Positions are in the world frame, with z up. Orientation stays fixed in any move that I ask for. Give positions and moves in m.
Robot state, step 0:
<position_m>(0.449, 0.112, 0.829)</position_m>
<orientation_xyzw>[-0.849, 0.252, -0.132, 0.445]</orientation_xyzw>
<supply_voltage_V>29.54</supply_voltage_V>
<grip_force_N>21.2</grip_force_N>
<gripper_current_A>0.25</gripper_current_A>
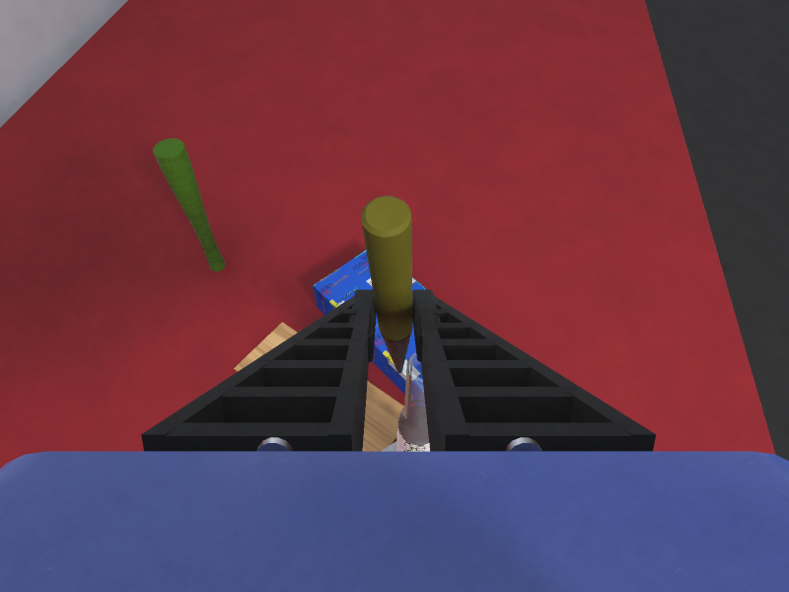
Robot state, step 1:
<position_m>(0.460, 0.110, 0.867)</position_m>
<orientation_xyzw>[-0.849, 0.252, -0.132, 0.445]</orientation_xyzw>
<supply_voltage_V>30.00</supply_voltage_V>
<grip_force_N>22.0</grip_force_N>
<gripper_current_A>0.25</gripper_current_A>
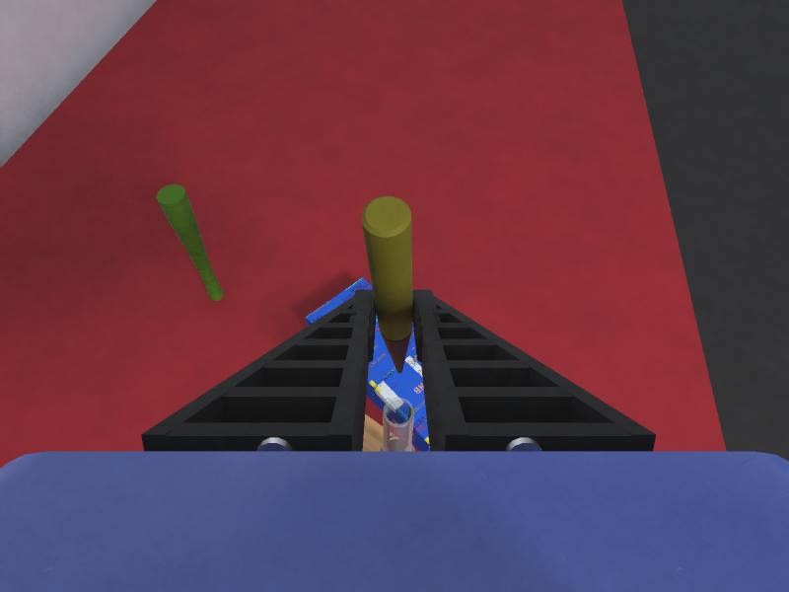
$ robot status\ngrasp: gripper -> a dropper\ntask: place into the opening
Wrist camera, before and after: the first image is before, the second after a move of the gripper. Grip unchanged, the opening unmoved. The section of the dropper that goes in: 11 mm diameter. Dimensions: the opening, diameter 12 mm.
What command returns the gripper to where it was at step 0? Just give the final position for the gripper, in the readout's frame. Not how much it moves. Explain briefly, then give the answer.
Now at (0.460, 0.110, 0.867)
Move by (-0.011, 0.002, -0.038)
x: 0.460 - 0.011 = 0.449
y: 0.110 + 0.002 = 0.112
z: 0.867 - 0.038 = 0.829
So: (0.449, 0.112, 0.829)
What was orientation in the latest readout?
[-0.849, 0.252, -0.132, 0.445]
